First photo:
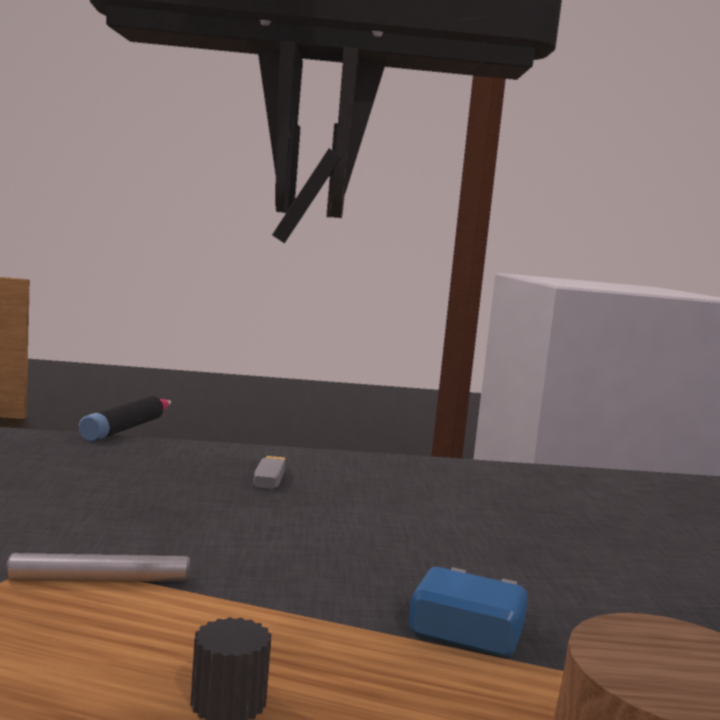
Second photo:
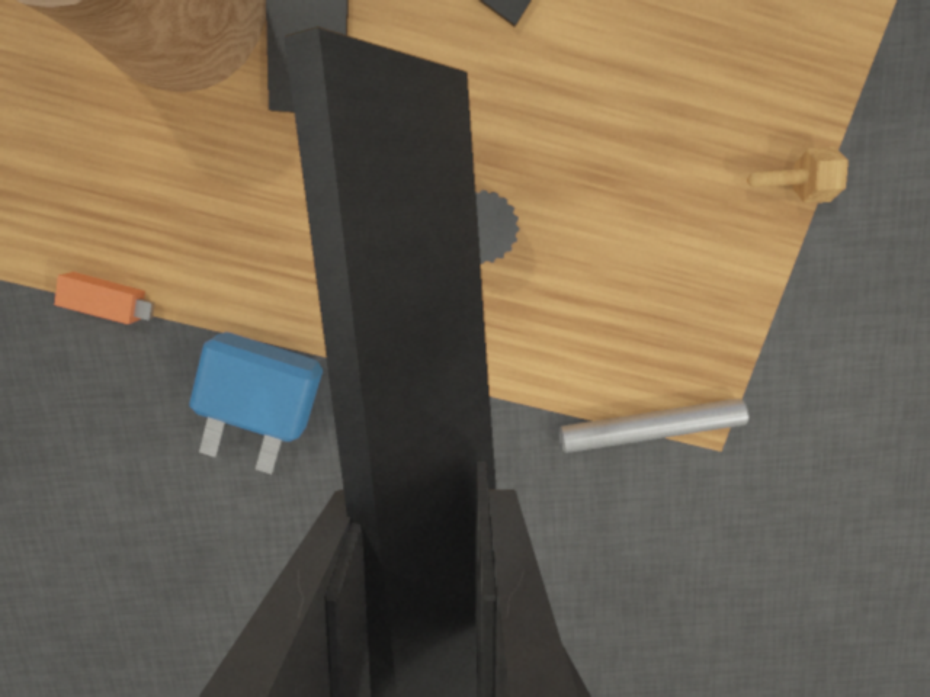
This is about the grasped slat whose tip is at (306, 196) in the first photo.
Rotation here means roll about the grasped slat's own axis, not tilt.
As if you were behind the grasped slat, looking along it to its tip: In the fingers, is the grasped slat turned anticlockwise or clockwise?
Anticlockwise
